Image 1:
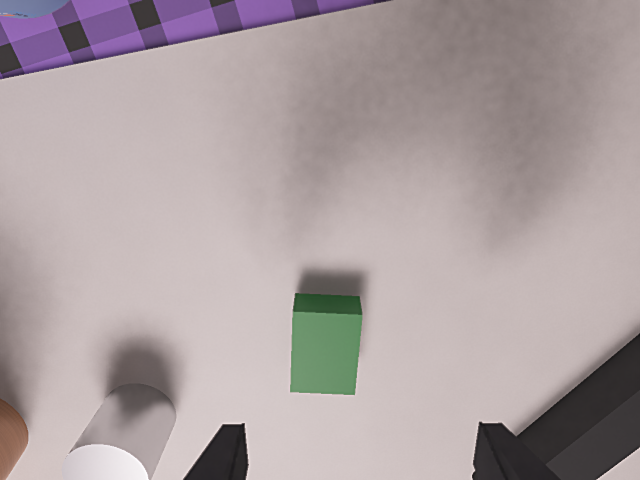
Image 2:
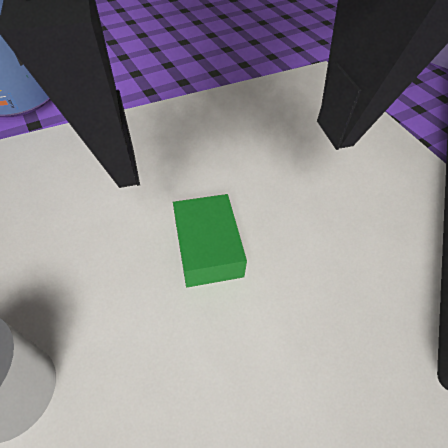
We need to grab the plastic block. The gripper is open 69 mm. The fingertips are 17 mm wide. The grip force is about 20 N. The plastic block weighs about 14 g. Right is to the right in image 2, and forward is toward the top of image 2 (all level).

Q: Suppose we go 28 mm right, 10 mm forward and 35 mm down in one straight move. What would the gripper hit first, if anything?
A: Nothing
